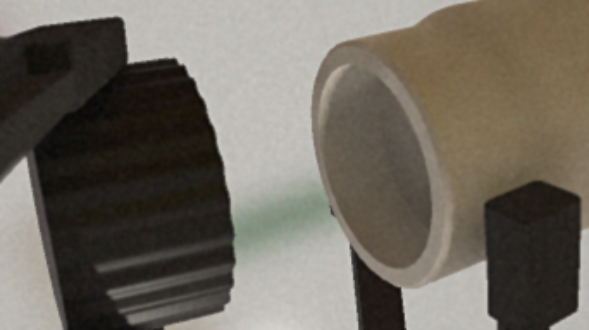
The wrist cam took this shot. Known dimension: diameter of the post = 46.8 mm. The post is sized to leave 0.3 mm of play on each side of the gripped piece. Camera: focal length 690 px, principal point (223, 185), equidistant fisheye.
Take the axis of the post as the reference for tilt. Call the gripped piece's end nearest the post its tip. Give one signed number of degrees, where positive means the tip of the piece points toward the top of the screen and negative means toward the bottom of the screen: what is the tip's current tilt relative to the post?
-5

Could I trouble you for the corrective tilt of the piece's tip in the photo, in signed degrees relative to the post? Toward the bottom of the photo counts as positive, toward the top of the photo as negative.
-5°

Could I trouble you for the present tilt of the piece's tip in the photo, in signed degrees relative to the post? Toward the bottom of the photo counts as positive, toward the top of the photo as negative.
+5°

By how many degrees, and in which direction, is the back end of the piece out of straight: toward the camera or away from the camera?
2°, toward the camera

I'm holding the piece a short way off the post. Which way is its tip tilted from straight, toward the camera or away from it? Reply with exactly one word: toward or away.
away

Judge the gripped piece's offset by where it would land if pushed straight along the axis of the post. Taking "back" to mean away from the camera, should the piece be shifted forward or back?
forward

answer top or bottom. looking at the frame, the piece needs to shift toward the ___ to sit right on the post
bottom

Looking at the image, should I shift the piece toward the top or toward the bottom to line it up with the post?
Shift it toward the bottom of the image.
